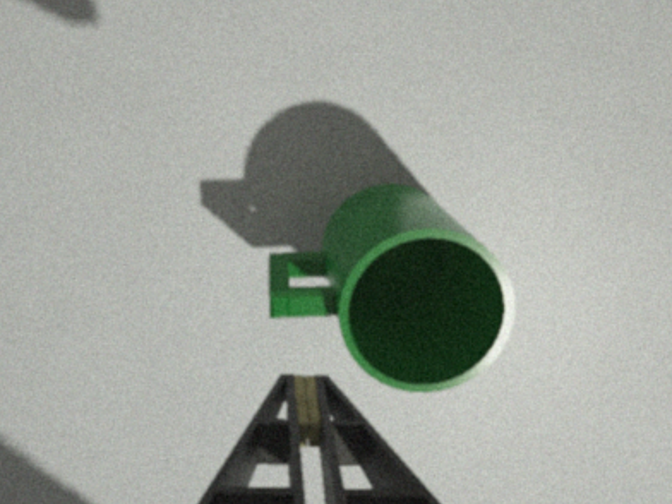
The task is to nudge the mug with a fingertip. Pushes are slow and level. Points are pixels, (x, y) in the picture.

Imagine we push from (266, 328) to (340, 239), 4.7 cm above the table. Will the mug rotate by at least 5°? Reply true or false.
true
